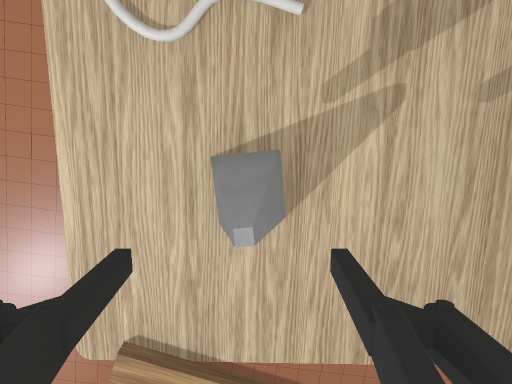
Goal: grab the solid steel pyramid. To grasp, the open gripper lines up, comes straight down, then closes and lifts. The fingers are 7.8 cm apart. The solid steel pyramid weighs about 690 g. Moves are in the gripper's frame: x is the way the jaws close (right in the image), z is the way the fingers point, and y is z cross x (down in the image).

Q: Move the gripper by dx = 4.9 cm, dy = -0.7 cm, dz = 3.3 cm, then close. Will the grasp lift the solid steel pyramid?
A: No

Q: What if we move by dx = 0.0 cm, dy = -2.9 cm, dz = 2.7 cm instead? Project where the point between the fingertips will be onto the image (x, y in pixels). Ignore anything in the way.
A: [234, 176]

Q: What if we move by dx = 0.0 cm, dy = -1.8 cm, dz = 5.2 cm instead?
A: [237, 187]

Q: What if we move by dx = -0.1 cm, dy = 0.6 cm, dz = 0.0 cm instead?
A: [229, 275]

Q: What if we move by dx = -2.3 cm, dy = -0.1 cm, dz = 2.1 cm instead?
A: [182, 240]

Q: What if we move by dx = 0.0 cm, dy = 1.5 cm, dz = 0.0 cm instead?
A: [231, 294]

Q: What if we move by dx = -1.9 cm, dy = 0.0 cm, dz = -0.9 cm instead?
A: [178, 270]

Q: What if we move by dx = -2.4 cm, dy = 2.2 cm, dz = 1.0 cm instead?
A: [177, 299]

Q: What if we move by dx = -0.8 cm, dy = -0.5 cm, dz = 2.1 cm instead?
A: [216, 232]
